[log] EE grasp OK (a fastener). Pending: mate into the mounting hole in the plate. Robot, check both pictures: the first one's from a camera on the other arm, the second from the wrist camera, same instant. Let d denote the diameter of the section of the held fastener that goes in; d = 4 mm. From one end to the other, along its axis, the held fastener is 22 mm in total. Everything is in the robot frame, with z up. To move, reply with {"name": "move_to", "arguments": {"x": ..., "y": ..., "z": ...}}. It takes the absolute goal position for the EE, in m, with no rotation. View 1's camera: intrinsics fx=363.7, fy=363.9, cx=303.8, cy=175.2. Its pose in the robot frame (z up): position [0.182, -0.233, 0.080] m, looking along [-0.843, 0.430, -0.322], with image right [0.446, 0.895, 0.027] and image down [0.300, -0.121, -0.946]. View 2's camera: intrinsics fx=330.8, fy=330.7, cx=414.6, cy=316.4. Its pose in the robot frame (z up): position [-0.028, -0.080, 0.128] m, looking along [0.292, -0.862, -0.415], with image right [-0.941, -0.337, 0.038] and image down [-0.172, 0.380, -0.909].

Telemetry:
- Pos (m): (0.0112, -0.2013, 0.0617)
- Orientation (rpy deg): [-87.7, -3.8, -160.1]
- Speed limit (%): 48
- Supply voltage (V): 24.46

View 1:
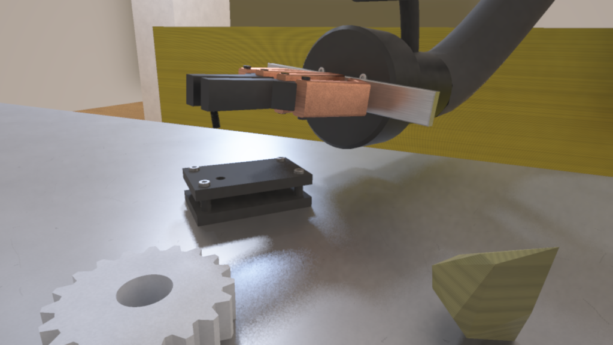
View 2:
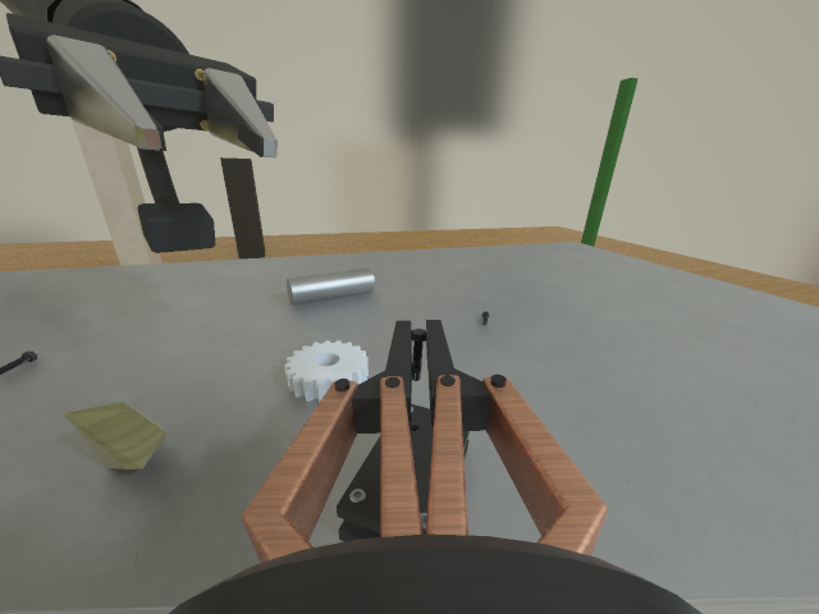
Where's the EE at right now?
(0.0112, -0.2013, 0.0617)
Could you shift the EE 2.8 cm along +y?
{"name": "move_to", "arguments": {"x": 0.0112, "y": -0.1733, "z": 0.0617}}
